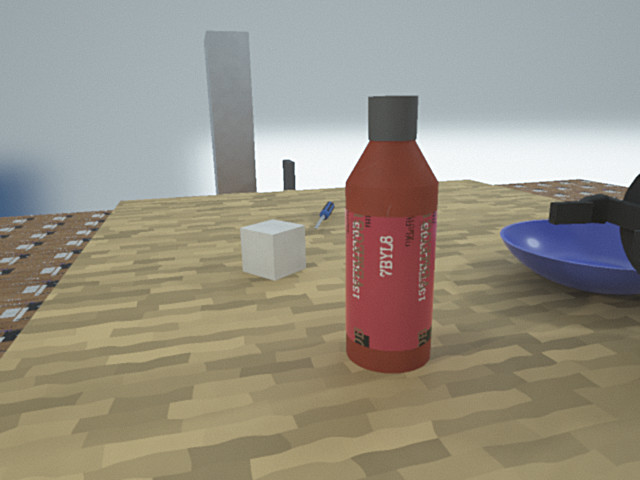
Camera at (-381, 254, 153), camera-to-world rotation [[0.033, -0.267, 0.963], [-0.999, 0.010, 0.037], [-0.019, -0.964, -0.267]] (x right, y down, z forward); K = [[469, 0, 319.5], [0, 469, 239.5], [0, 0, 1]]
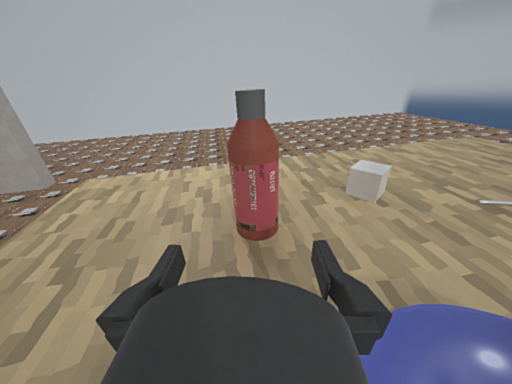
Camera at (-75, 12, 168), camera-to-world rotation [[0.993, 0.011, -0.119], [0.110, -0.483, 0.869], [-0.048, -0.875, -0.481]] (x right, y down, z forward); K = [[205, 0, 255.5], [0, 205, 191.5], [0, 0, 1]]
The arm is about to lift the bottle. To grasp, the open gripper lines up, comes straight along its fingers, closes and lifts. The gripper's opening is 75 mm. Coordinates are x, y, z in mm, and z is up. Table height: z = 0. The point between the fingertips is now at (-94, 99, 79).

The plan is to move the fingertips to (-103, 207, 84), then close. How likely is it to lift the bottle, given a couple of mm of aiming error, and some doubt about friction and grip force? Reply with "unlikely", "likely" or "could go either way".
could go either way

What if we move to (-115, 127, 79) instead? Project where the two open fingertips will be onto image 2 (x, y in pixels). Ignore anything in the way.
(171, 223) and (276, 220)

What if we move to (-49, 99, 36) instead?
(261, 304) and (376, 301)

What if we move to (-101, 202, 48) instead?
(222, 205) and (290, 202)

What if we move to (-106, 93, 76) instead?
(160, 264) and (290, 261)

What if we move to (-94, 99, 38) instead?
(196, 297) and (306, 295)

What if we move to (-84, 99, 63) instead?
(204, 274) and (325, 271)

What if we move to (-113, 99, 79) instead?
(152, 252) and (277, 248)

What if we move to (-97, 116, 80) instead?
(188, 234) and (302, 230)
